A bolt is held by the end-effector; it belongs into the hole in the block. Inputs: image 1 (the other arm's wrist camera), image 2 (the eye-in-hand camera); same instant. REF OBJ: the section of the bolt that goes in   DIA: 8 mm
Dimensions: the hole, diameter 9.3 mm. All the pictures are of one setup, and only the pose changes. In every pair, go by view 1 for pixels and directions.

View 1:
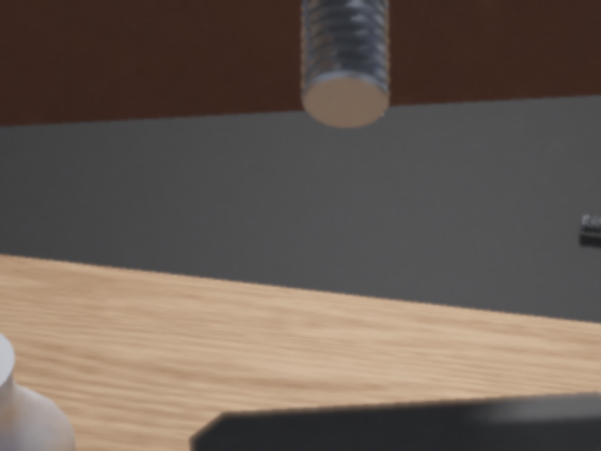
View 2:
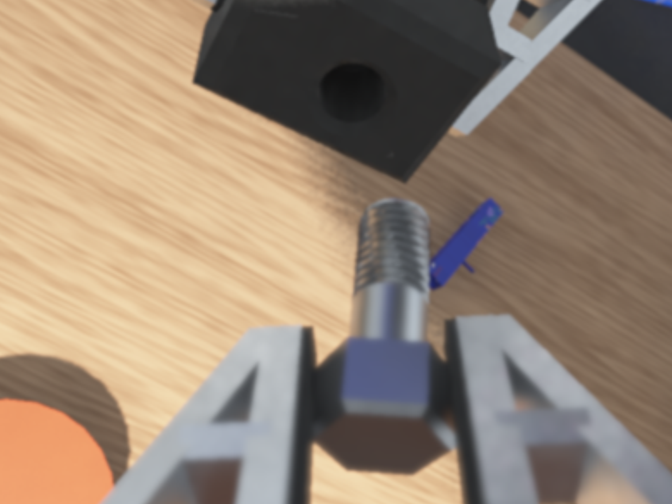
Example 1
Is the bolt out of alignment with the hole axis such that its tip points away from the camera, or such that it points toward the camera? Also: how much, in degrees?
toward, 6 degrees

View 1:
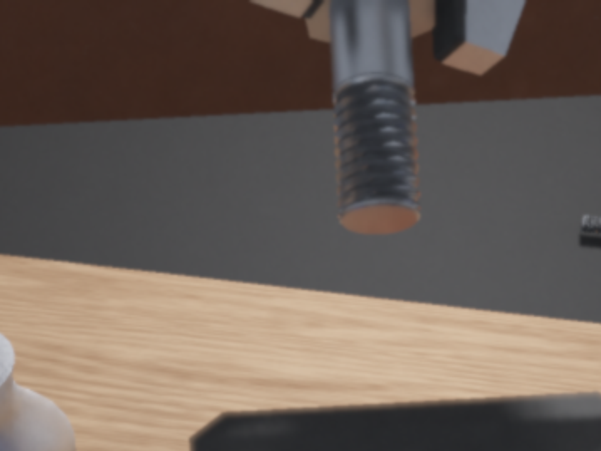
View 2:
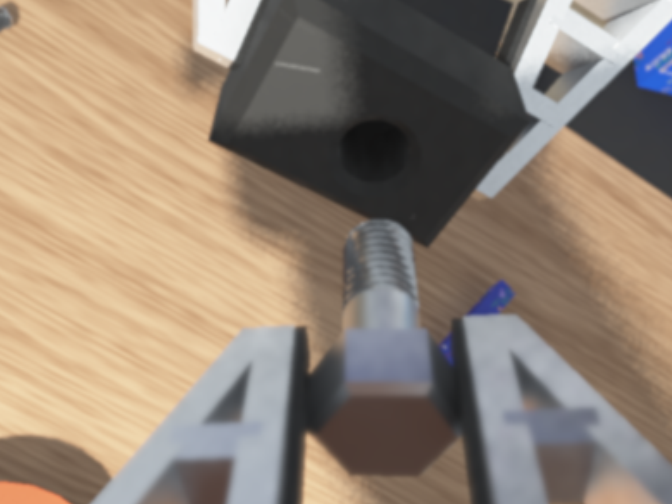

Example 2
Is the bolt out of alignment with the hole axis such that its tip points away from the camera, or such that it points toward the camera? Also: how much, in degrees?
0 degrees

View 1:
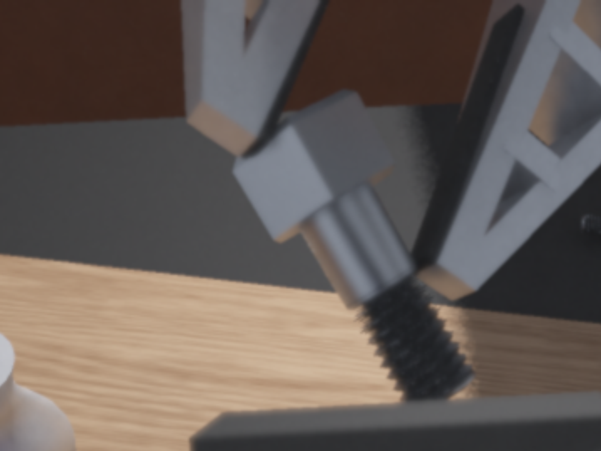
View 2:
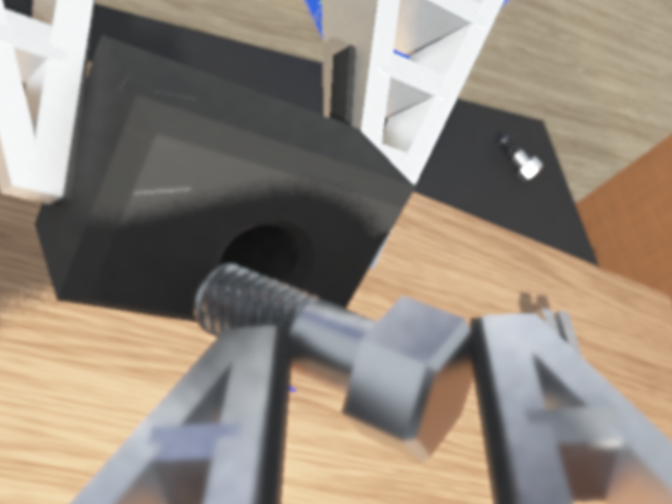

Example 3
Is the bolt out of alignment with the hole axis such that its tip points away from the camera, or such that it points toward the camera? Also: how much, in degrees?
away, 19 degrees

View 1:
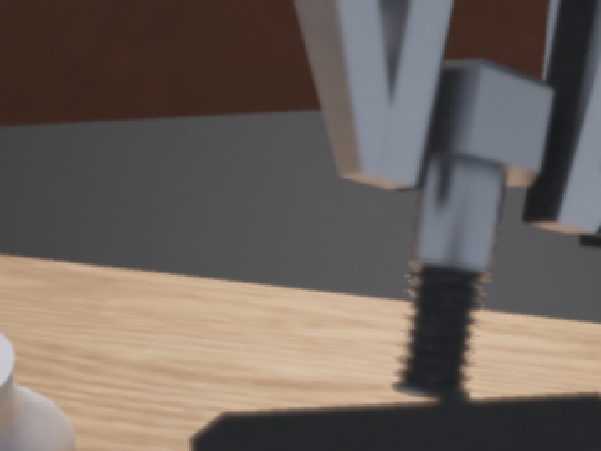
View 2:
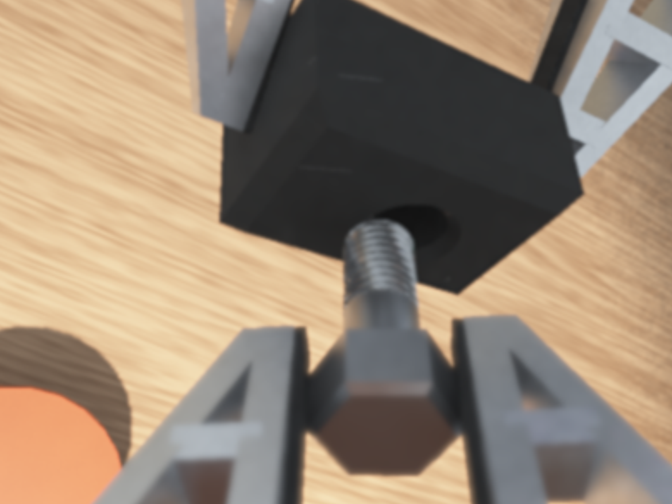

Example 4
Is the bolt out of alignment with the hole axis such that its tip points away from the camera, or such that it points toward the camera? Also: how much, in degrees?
away, 14 degrees

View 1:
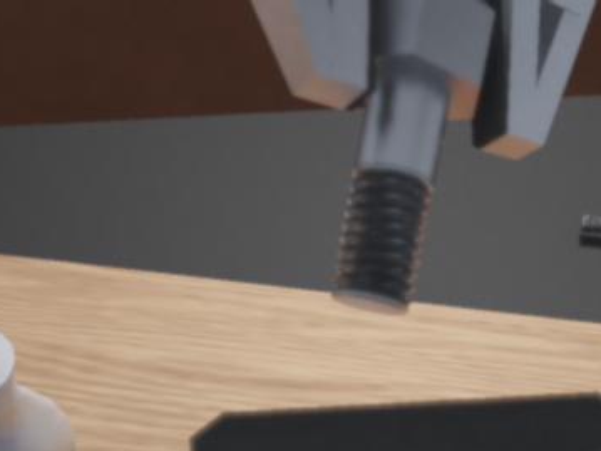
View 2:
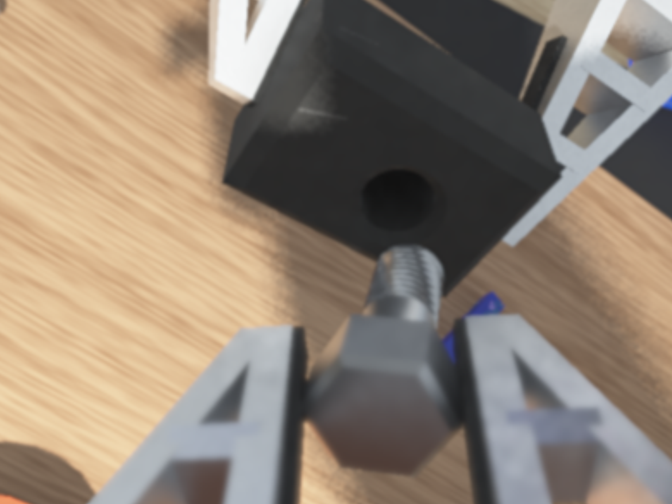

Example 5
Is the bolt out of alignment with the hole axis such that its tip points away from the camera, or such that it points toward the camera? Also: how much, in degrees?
away, 6 degrees
